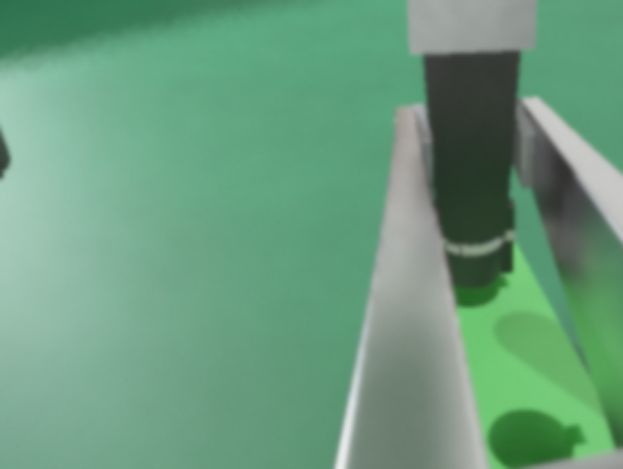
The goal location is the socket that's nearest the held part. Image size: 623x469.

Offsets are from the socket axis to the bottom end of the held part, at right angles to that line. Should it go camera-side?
No.
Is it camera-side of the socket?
Yes.
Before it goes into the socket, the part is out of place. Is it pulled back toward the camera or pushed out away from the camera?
Pulled back
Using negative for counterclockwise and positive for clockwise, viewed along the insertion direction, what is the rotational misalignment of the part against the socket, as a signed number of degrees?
+12°
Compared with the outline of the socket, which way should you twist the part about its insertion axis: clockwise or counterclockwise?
Twist it counterclockwise.
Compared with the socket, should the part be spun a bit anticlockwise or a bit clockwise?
anticlockwise
